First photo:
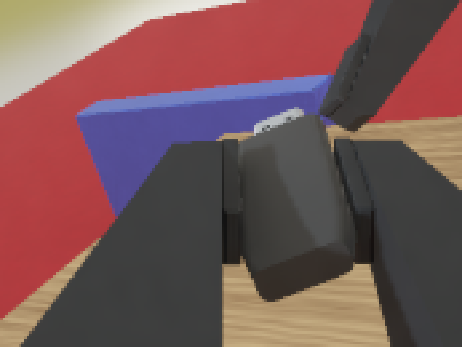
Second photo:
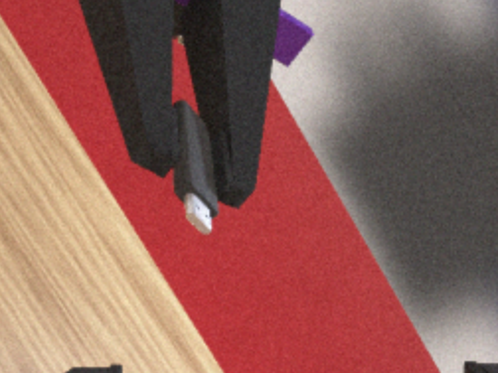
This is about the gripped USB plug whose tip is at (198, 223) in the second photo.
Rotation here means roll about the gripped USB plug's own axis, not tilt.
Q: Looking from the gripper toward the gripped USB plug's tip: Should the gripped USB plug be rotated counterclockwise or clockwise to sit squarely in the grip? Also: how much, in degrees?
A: Clockwise, 22.8 degrees
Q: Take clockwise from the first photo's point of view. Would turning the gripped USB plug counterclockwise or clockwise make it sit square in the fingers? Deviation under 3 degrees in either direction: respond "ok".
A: Clockwise
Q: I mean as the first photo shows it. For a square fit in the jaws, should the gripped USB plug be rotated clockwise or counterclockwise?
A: Clockwise
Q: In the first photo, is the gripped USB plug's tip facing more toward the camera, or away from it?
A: Away
